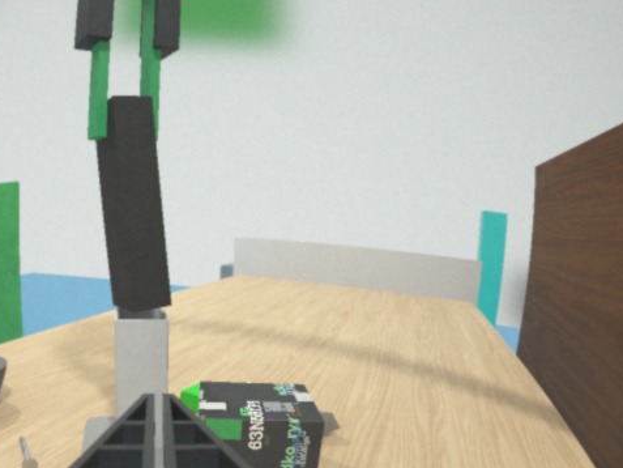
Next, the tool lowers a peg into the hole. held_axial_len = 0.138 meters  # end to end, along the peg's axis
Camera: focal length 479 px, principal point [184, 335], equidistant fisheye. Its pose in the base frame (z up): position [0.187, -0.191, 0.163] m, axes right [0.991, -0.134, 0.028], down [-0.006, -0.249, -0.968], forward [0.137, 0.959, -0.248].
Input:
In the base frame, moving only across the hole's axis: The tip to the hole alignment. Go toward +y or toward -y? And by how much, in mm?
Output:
Unclear from this view: somewhere between 9 mm -y and 9 mm +y. A closer look or another angle would help.
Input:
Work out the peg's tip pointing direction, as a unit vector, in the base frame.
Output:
[0.12, -0.01, -0.99]
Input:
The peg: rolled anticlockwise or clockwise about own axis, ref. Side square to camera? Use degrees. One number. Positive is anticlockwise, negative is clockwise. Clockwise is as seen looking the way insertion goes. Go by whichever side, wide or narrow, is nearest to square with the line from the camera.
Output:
22
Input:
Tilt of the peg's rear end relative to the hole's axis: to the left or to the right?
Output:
Left
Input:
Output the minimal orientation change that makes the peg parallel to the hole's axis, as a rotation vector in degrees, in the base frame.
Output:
[1, 7, 0]
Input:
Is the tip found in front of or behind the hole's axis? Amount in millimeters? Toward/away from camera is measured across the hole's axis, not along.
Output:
Hard to tell from this view: somewhere between 17 mm in front and 2 mm behind. A closer look or another angle would help.
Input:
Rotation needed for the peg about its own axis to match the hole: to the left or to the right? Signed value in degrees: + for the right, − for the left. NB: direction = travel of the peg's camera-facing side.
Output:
-21
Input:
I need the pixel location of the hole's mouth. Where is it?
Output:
[140, 312]
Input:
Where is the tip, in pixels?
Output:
[141, 305]
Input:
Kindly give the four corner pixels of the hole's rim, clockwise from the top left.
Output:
[118, 306], [159, 306], [165, 319], [118, 319]
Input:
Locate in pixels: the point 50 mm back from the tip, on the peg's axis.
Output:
[133, 232]
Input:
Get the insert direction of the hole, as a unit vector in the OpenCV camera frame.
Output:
[-0.03, 0.97, 0.25]
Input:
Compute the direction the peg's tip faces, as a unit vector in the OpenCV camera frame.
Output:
[0.09, 0.96, 0.25]
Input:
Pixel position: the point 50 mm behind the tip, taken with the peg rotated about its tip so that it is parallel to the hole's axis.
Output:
[142, 231]
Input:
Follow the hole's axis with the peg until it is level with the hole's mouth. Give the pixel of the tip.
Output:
[141, 312]
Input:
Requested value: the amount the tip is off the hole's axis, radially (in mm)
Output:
2 mm
